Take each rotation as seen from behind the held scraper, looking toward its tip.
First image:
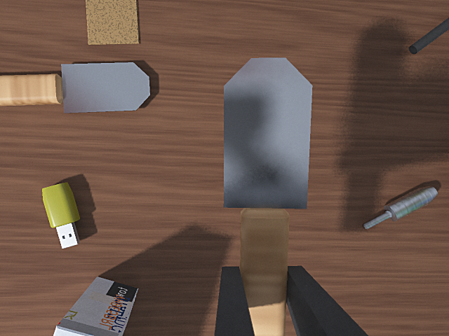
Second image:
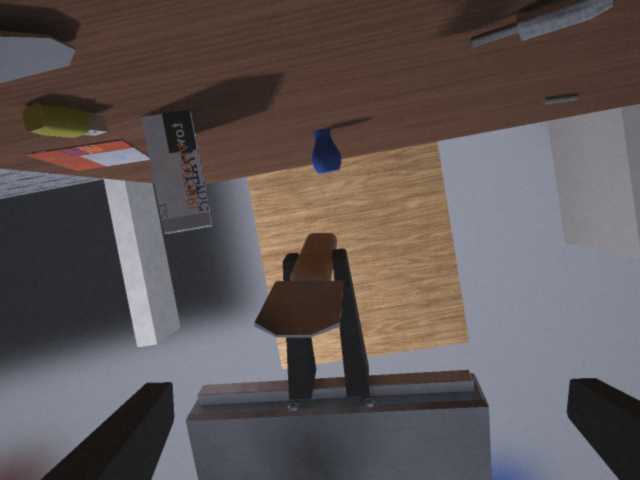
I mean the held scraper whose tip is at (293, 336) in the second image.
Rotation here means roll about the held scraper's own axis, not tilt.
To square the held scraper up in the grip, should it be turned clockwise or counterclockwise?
Clockwise
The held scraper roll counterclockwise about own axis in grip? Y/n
Yes
